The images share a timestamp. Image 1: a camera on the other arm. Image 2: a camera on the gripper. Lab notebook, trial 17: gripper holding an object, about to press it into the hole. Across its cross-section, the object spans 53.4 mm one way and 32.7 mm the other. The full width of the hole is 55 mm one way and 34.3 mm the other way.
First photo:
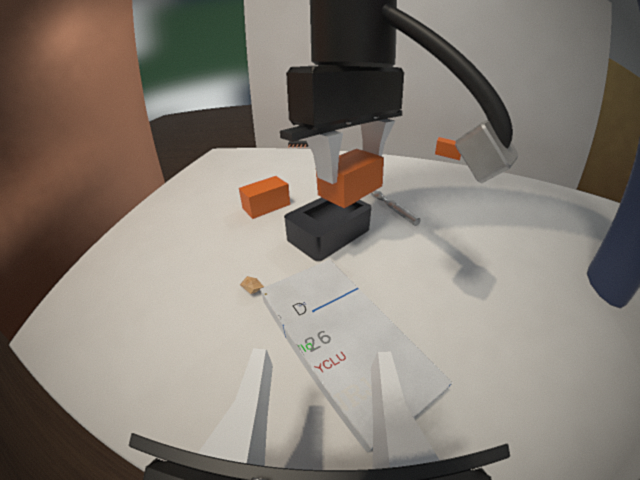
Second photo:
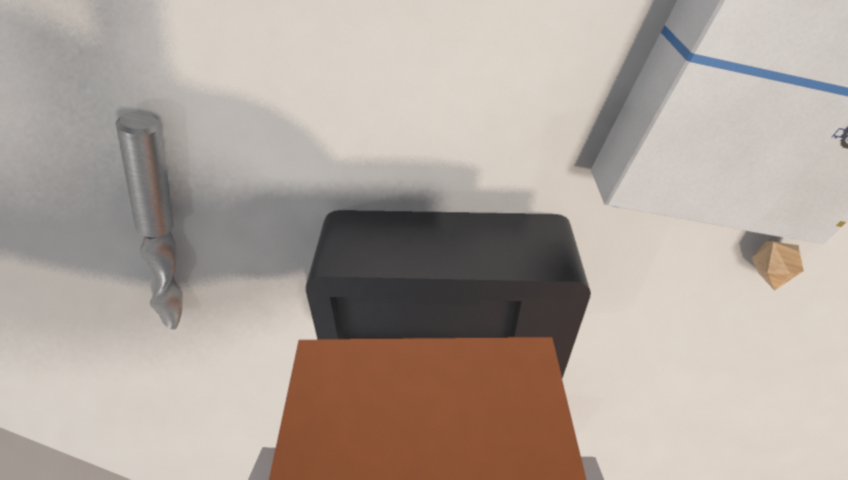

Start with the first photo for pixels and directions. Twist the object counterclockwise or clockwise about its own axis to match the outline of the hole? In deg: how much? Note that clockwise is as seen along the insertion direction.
0.0°
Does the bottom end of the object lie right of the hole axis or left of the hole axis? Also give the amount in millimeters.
right, 16.2 mm
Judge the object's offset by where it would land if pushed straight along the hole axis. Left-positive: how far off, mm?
-16.2 mm
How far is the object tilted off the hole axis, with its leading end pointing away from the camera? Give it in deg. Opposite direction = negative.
1.0
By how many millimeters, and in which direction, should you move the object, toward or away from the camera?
16.0 mm away from the camera
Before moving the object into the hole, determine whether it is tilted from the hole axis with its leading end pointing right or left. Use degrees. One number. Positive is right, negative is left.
2.3
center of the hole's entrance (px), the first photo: (333, 208)
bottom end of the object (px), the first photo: (351, 190)
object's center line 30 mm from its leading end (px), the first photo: (350, 160)
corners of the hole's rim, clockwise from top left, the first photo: (302, 212), (340, 194), (363, 205), (326, 226)
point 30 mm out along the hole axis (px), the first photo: (334, 182)
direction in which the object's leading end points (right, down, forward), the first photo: [0.06, 0.78, 0.62]
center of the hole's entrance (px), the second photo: (425, 335)
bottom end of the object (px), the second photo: (425, 379)
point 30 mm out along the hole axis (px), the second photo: (422, 428)
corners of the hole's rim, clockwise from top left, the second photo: (329, 296), (521, 301), (508, 369), (342, 364)
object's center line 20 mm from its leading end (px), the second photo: (426, 467)
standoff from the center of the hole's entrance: 29.8 mm
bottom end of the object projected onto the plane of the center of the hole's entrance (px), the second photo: (428, 285)
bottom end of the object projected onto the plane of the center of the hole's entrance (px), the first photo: (349, 217)
